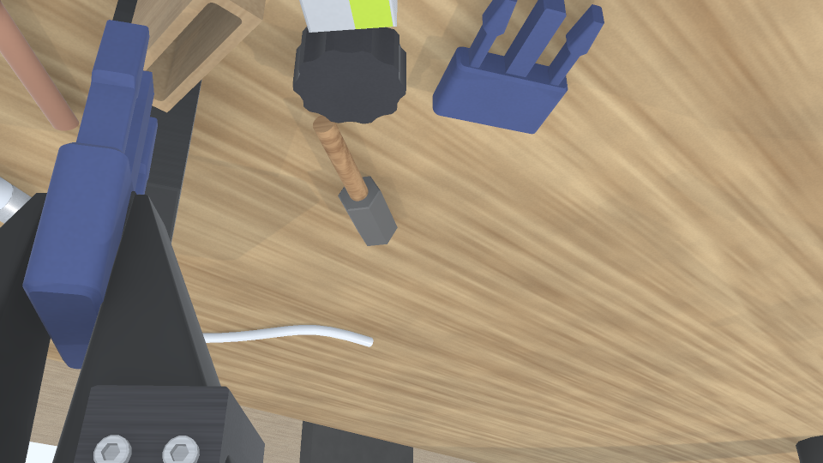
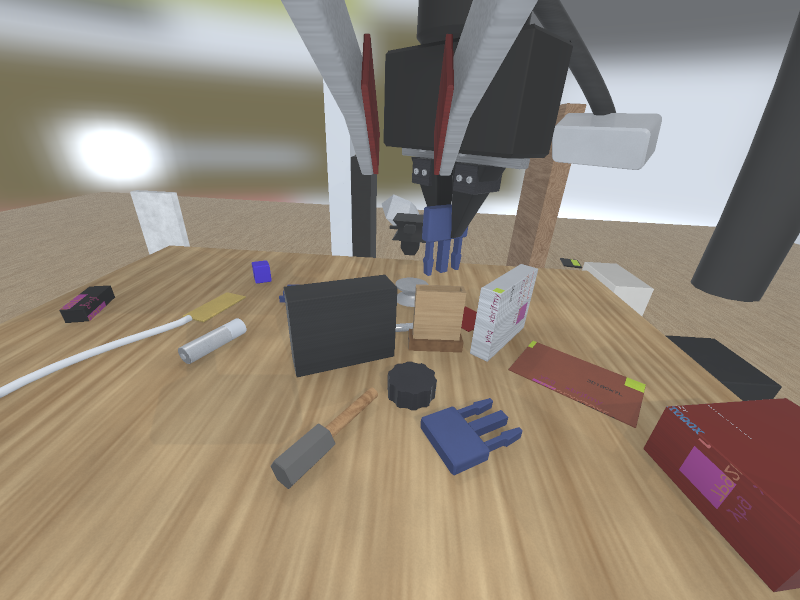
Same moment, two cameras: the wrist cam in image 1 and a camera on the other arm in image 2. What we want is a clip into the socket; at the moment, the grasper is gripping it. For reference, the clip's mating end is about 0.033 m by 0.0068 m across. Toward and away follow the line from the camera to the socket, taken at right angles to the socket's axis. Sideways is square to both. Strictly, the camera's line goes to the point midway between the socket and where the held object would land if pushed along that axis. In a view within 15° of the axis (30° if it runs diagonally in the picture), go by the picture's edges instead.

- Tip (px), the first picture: [134, 78]
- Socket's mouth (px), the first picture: [184, 56]
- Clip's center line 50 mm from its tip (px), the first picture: [79, 331]
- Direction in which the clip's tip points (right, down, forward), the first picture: [-0.01, -0.88, 0.47]
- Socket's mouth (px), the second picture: [440, 288]
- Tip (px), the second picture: [441, 271]
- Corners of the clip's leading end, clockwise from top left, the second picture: [423, 272], [453, 266], [458, 269], [427, 276]
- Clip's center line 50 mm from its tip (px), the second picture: [448, 207]
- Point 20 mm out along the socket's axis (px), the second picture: [443, 264]
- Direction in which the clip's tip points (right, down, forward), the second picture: [-0.04, 0.88, 0.48]
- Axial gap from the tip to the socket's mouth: 11.3 mm
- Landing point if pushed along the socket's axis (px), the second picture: [439, 284]
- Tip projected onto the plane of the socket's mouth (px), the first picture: [145, 34]
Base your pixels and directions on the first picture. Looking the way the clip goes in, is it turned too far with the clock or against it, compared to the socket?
Against it
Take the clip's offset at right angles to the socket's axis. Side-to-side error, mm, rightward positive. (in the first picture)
-7.8 mm
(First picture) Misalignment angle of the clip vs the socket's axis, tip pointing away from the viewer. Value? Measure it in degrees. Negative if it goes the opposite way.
-0.8
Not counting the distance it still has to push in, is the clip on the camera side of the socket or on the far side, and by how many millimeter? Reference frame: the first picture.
On the camera side, 2.9 mm.
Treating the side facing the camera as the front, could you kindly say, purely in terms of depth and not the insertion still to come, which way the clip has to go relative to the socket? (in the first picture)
Toward the back
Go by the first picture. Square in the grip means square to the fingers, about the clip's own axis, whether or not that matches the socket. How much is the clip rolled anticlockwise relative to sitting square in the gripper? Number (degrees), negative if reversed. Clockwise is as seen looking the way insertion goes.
-13.1
